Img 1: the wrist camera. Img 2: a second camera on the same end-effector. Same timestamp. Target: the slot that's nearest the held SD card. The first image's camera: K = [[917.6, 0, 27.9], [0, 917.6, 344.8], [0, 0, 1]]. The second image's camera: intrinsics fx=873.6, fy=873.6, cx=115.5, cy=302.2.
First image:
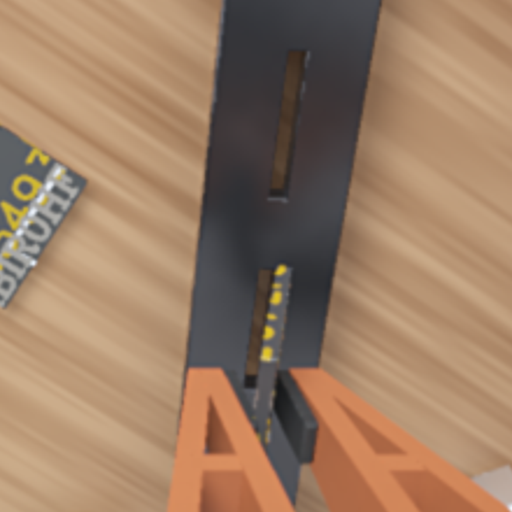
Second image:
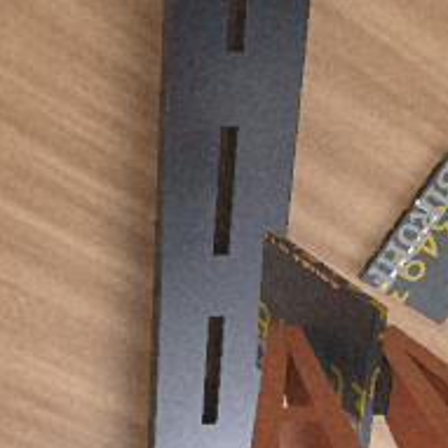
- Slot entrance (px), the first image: (259, 332)
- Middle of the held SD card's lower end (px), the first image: (275, 337)
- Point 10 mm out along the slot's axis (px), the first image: (264, 355)
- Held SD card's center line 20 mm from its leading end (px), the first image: (265, 397)
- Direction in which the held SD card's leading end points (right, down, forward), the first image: [0.30, -0.43, 0.85]
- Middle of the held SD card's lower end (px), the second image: (264, 299)
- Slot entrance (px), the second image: (225, 192)
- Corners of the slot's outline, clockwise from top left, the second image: (222, 126), (238, 126), (228, 254), (213, 255)
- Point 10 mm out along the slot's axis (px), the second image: (240, 209)
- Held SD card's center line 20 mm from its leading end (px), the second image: (325, 352)
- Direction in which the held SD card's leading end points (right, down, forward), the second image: [-0.30, -0.39, 0.87]
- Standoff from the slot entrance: 25 mm
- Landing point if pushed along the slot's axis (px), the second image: (226, 246)
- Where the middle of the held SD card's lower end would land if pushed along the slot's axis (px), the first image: (262, 279)

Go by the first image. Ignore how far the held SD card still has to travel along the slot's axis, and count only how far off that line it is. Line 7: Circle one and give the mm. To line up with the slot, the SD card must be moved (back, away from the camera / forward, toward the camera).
Back, away from the camera, 10 mm

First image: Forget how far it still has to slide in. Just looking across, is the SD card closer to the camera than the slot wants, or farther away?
closer

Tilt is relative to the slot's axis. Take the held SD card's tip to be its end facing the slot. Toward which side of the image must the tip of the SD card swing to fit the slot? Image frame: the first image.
Left

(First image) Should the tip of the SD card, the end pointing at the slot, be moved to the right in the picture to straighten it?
No

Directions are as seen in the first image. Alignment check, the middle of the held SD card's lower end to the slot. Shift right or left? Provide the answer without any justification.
Left

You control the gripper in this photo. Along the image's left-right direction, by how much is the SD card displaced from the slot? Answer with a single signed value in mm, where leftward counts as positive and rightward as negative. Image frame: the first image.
-2 mm

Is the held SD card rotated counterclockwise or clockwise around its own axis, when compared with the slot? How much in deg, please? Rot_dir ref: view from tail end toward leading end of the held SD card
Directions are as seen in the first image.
0.9 deg counterclockwise
